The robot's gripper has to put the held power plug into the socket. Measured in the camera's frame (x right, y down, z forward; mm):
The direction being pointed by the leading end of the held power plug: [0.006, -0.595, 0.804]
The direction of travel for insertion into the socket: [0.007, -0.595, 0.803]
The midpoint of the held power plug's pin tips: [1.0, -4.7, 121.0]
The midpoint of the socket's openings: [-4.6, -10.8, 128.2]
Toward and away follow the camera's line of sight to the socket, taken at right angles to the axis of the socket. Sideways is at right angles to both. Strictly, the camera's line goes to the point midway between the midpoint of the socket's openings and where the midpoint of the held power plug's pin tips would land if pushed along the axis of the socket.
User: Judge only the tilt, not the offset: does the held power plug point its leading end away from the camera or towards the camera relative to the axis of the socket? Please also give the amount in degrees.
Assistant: 0°
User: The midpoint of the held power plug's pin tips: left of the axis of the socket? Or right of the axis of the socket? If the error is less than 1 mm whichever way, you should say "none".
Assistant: right
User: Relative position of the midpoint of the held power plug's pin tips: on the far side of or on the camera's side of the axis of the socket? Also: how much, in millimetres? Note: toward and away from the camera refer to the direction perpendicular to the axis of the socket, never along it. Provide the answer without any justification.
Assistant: far side, 0.4 mm
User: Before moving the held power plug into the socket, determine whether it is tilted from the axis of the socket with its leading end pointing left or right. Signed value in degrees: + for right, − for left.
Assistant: 0
